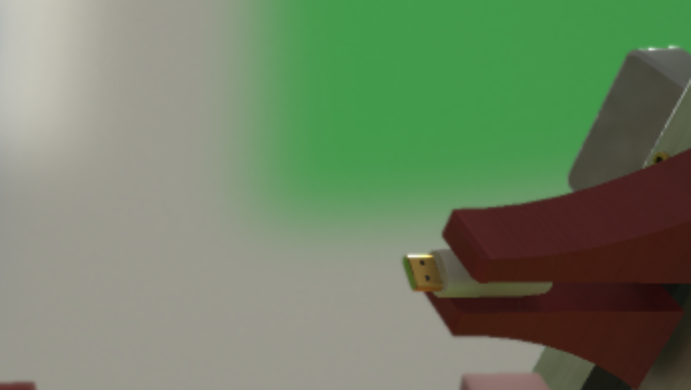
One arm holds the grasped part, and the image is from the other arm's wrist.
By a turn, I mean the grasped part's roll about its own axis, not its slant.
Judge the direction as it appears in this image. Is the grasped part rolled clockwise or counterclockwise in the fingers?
clockwise
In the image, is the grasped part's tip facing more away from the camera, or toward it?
toward
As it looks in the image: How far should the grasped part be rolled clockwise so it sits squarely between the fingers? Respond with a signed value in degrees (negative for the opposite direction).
-20
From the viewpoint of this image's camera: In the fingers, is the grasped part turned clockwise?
yes
